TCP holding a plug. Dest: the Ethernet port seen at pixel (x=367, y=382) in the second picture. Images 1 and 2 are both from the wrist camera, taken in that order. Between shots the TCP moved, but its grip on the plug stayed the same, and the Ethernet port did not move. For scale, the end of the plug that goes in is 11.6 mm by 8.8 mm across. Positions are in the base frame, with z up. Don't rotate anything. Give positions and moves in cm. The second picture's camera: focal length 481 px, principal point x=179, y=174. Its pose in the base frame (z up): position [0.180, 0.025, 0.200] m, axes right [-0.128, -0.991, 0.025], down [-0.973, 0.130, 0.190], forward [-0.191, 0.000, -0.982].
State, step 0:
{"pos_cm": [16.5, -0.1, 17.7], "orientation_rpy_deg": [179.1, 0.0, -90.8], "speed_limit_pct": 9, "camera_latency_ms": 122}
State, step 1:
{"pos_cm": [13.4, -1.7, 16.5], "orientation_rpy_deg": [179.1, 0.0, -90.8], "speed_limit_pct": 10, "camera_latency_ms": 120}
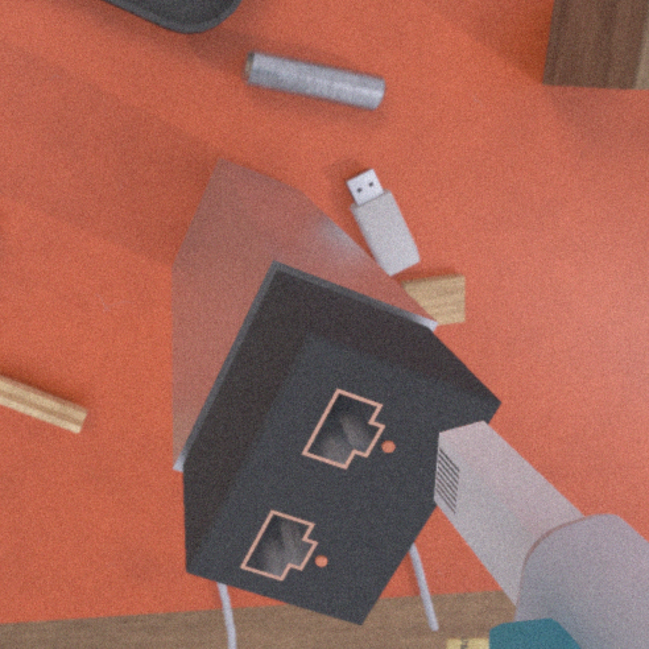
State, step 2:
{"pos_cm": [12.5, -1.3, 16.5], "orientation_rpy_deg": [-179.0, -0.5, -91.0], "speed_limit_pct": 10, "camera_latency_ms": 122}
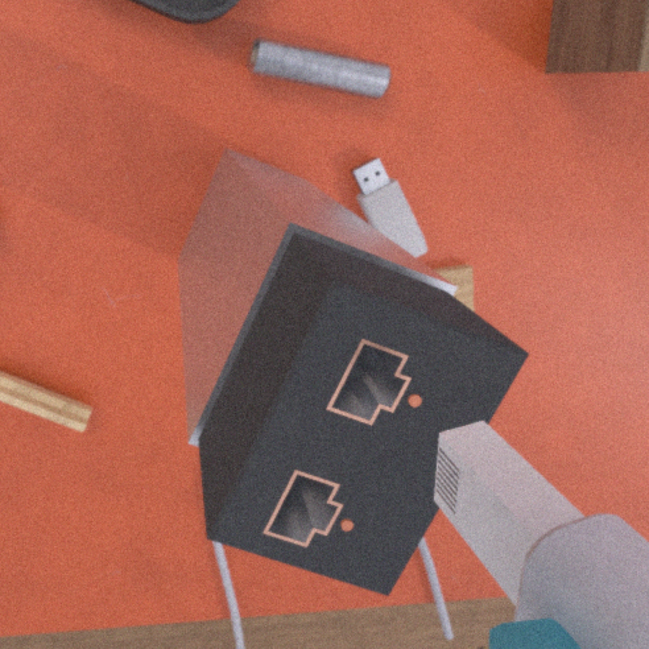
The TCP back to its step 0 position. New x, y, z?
[16.5, -0.1, 17.7]
